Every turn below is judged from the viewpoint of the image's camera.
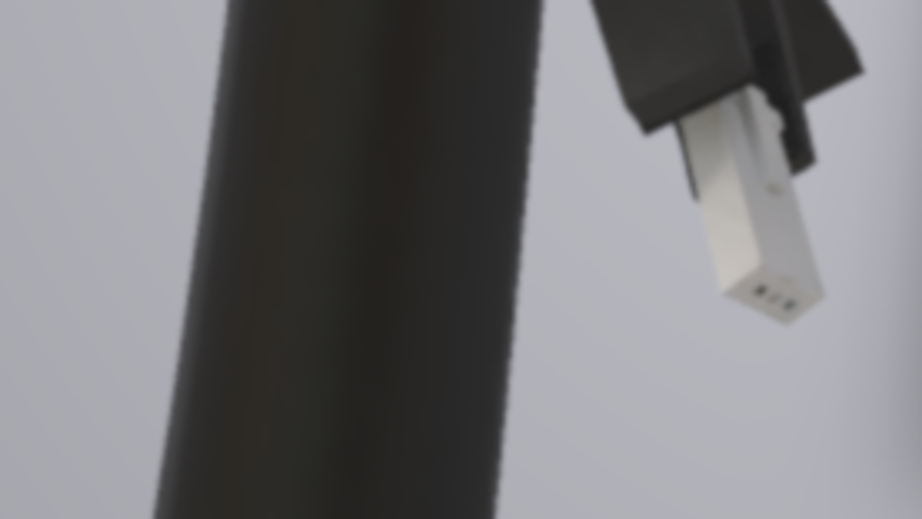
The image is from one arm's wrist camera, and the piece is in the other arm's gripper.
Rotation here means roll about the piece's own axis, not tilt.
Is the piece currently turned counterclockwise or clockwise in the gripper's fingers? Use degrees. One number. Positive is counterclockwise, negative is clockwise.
18
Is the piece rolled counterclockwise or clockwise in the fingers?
Counterclockwise
